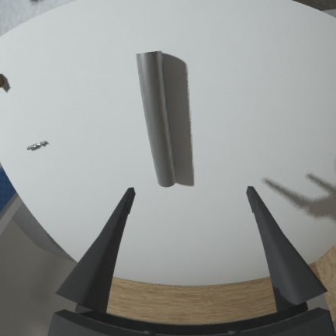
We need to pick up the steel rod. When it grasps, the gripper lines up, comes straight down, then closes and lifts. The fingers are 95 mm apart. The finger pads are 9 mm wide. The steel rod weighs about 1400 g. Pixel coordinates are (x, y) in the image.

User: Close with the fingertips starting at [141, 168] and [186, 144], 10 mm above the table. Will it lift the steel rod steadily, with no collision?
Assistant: No.
